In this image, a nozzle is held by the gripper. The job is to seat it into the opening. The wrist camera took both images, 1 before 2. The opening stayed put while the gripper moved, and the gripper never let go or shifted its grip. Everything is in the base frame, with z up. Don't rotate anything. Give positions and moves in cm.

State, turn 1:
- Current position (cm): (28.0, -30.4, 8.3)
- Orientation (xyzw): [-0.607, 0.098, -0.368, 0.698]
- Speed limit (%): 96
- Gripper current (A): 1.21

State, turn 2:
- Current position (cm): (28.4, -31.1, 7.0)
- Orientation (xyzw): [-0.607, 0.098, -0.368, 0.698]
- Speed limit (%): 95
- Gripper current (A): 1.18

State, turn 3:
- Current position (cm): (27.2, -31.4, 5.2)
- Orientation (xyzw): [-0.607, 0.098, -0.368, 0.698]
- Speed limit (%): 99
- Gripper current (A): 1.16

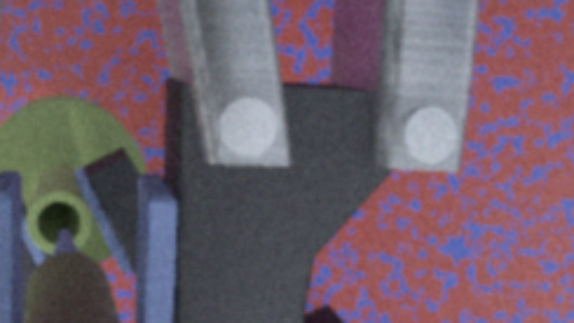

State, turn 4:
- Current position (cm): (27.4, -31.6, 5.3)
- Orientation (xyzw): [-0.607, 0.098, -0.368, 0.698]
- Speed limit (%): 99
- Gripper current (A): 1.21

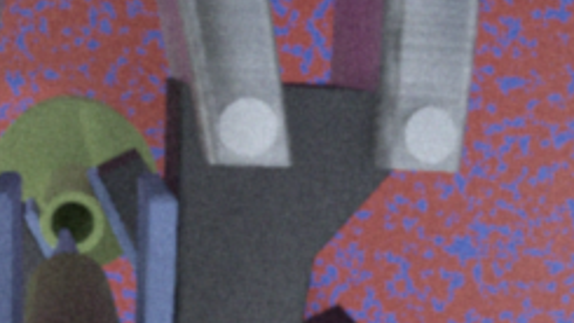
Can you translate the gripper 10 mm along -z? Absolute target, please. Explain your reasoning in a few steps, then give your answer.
Now at (27.4, -31.6, 5.3)
Move by (0.0, 0.0, -1.0)
x: 27.4 + 0.0 = 27.4
y: -31.6 + 0.0 = -31.6
z: 5.3 - 1.0 = 4.3
Answer: (27.4, -31.6, 4.3)
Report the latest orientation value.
[-0.607, 0.098, -0.368, 0.698]
